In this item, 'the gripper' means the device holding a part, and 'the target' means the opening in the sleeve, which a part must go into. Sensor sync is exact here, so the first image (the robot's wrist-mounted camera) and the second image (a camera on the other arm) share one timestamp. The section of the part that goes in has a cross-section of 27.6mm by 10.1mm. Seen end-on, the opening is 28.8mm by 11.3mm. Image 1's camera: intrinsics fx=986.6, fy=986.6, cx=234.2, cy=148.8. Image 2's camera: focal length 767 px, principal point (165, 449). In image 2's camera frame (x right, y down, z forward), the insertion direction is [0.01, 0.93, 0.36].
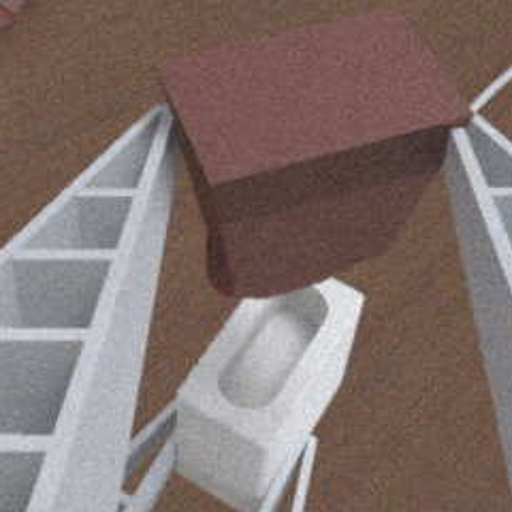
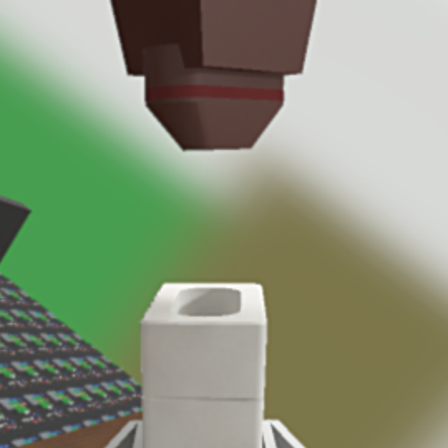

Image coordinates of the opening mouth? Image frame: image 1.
(274, 342)

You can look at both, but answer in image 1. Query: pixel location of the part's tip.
(288, 278)

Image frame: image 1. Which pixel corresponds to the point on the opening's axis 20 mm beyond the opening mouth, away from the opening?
(283, 280)

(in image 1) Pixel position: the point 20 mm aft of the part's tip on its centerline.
(298, 200)

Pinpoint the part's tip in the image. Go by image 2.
(217, 150)

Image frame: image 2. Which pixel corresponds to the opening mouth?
(207, 300)

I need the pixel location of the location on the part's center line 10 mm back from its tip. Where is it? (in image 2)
(217, 79)

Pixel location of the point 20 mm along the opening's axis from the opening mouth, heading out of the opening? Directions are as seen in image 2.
(209, 175)

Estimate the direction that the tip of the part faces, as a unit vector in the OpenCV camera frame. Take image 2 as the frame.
[0.03, 0.93, 0.35]

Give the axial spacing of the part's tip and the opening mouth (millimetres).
24

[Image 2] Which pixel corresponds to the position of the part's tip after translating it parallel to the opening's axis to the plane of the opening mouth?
(215, 302)

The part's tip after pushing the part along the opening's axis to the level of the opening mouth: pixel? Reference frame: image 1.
(276, 352)

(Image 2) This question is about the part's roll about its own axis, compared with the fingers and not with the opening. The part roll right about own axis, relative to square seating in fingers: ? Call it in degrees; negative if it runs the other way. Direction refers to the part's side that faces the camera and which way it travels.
23

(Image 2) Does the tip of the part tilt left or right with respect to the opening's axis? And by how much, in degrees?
1° right

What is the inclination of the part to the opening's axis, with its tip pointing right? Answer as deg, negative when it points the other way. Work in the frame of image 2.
1

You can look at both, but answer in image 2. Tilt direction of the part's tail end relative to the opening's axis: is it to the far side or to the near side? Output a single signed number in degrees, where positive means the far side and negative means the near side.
0

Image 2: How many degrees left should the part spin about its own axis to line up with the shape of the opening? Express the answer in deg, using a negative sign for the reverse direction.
-38

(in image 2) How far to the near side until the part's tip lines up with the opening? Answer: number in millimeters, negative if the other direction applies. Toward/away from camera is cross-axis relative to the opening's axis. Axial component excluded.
-2

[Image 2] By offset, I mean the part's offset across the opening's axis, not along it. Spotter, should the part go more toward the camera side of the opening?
No

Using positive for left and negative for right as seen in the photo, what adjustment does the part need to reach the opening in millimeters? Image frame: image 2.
+1 mm

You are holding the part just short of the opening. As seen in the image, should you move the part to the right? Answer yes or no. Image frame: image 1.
No

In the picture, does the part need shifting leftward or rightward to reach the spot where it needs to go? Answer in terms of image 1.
It needs shifting leftward.

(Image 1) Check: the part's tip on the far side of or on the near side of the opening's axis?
near side

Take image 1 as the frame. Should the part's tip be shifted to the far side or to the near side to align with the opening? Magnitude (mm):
2 mm to the far side
